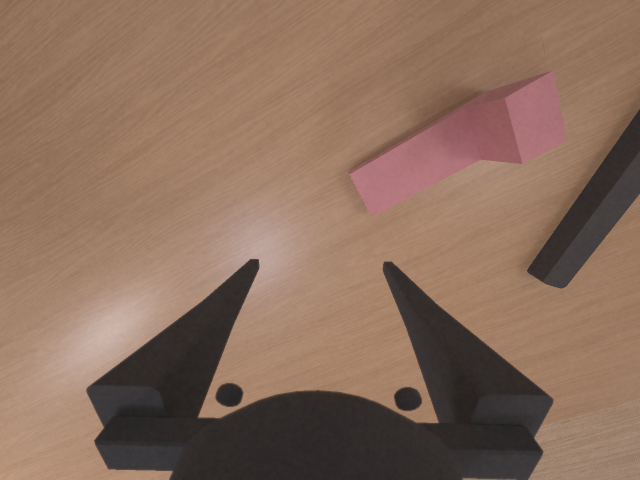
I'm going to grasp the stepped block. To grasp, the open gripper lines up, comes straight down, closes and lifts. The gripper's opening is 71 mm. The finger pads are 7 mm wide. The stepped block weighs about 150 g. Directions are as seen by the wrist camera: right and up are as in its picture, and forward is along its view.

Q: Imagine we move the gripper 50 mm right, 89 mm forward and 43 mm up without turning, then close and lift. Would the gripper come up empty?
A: Yes.

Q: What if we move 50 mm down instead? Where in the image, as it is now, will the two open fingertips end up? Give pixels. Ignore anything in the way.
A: [259, 350] and [382, 353]

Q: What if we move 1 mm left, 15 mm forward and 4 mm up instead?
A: [264, 254] and [376, 256]
